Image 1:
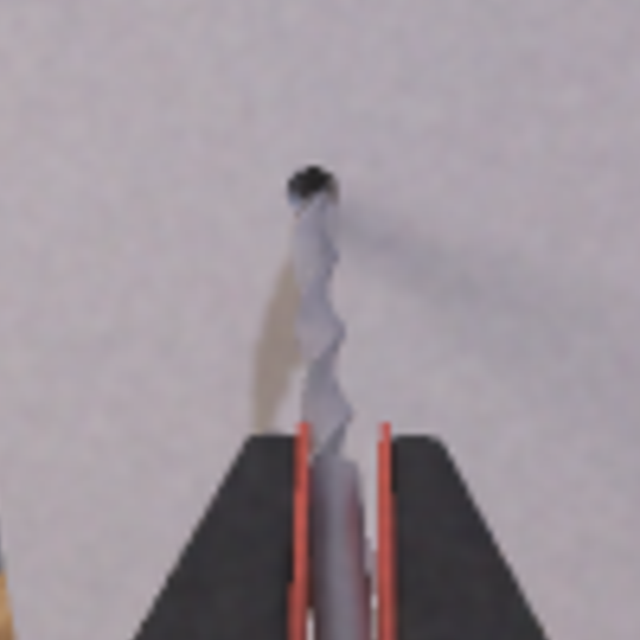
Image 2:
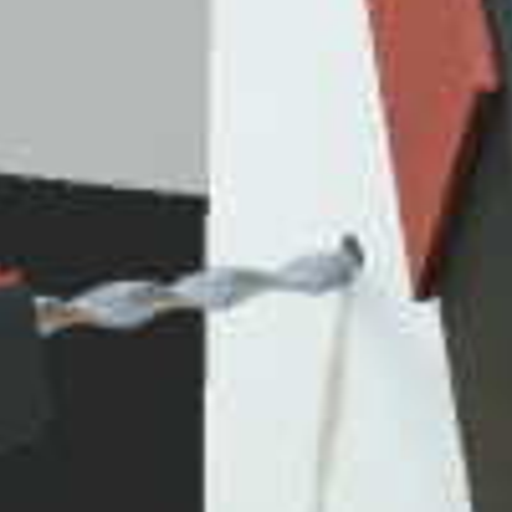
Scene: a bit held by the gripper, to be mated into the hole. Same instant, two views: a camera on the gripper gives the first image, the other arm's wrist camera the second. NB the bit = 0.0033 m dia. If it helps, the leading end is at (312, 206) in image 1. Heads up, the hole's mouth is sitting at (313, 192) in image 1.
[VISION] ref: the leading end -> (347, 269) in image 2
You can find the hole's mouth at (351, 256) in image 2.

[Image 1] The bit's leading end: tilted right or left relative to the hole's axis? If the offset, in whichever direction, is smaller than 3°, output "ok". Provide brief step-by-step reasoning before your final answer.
Leading end at (312, 206)
30 mm back along its center line: (333, 496)
If it were straight, that would be at (298, 462)
The difference has a component of 37.3 px right
At about 17.69 px/mm, that's 37.3 / 17.69 = 2.1 mm
Its tail end leans asin(2.1 / 30) = 4° that way, so its leading end points left
Answer: Left
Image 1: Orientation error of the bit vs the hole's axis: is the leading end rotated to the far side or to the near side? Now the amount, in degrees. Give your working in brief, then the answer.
If it were straight, the bit would be seen about 28° from end-on
It's seen about 33° from end-on
Its tail end leans 33 - 28 = 5° to the far side, so its leading end points to the near side
Answer: 5° to the near side
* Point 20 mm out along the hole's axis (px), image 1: (305, 350)
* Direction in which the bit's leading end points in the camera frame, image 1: [-0.07, -0.68, 0.73]
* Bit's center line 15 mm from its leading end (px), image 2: (170, 297)
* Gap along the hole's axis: 0.2 mm
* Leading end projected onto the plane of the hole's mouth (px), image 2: (350, 268)
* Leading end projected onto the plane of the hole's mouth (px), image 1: (312, 204)
